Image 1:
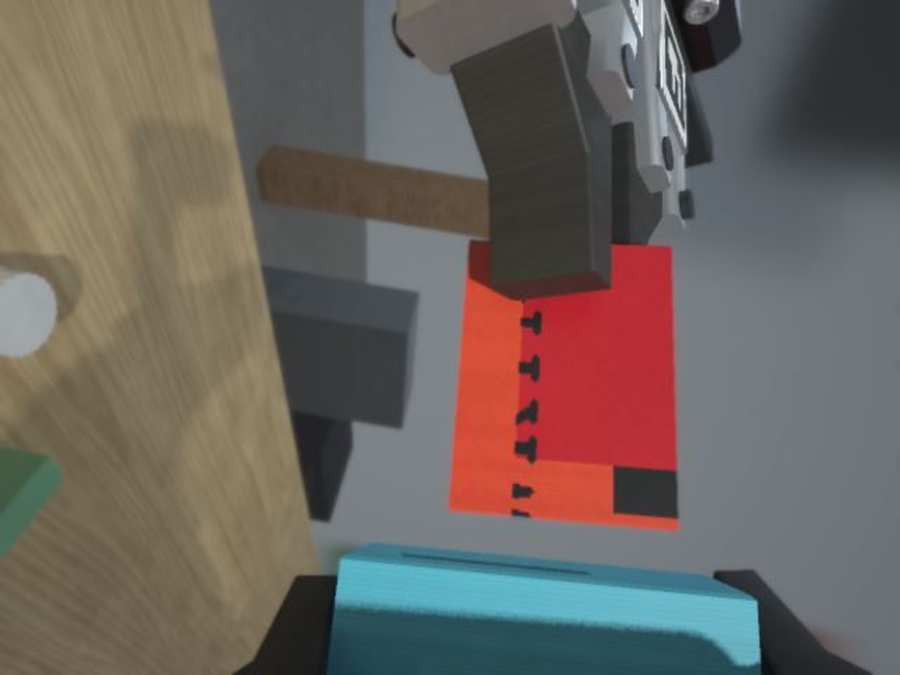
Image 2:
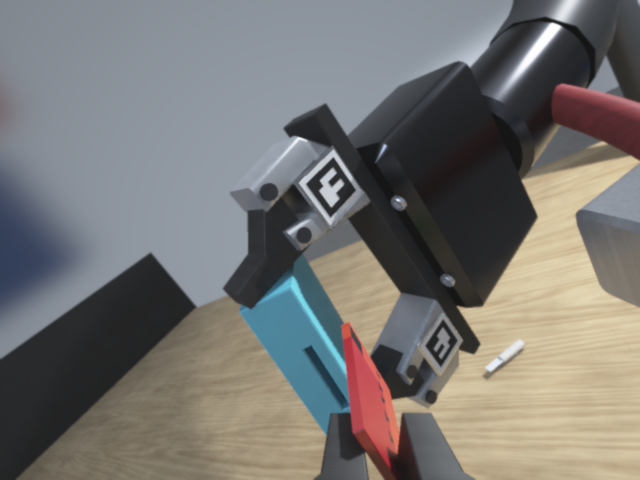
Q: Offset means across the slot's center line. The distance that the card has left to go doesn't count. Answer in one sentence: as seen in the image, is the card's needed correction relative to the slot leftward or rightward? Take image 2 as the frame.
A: Its needed correction is leftward.

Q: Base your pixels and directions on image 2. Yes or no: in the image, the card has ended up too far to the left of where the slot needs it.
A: No

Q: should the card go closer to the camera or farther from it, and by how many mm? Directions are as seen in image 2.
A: farther from the camera, 11.8 mm

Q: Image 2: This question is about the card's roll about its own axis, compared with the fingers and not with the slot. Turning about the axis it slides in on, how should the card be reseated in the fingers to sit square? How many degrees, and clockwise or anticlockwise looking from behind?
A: 28 degrees clockwise
